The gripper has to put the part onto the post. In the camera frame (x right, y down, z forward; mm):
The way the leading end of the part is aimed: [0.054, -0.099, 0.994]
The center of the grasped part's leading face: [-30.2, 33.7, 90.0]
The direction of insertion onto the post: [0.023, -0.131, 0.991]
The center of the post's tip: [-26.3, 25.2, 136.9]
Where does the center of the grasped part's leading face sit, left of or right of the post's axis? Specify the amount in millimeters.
Left, 2.8 mm
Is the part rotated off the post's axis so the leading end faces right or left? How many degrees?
Right, 2°
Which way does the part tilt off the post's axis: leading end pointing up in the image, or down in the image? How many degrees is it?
Down, 2°
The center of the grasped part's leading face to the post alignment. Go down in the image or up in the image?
Up
